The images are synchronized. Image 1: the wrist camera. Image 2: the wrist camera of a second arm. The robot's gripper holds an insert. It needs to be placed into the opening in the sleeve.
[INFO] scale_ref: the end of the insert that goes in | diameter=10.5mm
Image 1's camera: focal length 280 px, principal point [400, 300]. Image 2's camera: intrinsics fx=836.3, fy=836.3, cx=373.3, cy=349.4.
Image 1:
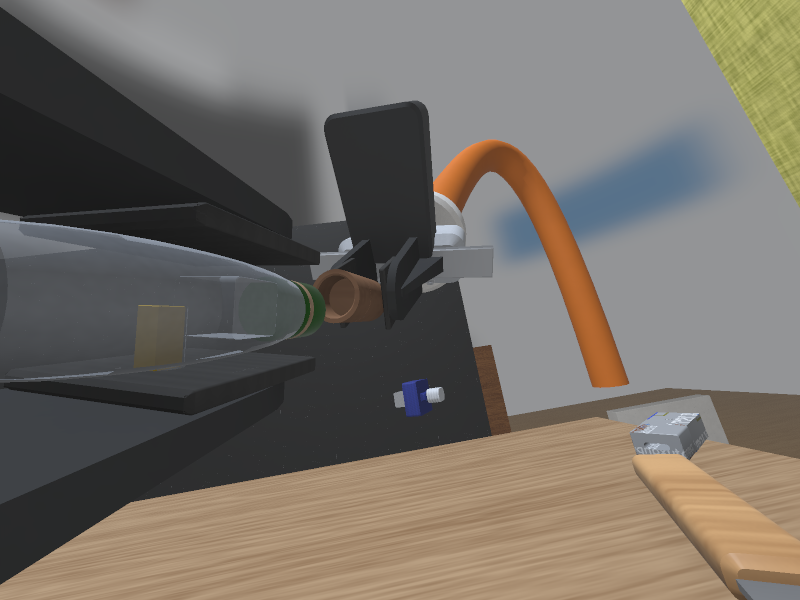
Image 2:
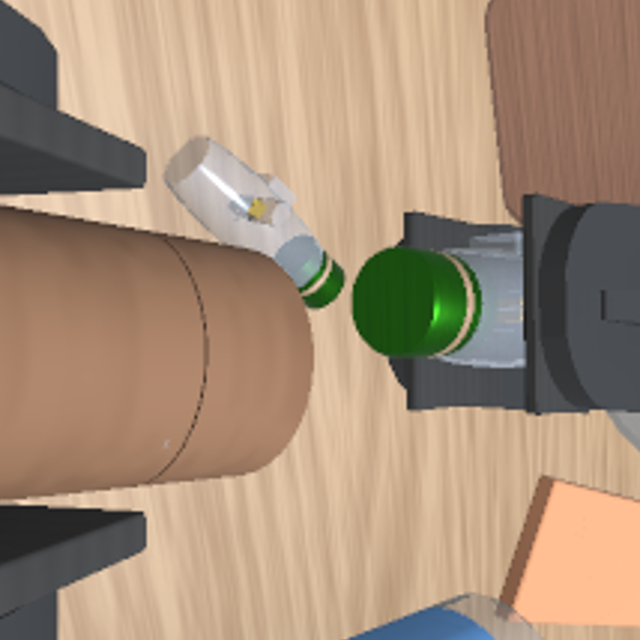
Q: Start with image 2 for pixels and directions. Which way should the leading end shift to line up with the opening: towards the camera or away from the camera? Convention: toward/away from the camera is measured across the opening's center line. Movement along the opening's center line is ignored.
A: towards

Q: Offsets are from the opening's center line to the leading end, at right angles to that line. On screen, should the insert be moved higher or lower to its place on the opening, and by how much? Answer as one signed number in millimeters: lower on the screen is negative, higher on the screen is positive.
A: -5.8 mm

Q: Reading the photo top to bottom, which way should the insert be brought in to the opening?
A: Toward the bottom
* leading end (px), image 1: [302, 310]
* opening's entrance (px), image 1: [334, 295]
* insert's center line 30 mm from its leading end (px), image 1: [118, 304]
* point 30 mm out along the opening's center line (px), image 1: [252, 284]
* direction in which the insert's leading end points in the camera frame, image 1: [0.23, 0.05, 0.97]
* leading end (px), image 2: [391, 301]
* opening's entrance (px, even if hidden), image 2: [230, 361]
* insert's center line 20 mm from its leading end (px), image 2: [500, 308]
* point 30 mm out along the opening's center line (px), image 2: [468, 369]
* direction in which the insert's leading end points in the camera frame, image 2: [-0.63, 0.01, -0.78]
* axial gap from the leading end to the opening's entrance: 23.4 mm
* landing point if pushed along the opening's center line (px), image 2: [191, 274]
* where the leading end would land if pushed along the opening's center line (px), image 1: [354, 311]

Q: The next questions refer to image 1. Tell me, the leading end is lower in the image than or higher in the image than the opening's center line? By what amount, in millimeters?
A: lower, 3.9 mm

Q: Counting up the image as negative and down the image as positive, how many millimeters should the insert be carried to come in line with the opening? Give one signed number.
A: -3.9 mm
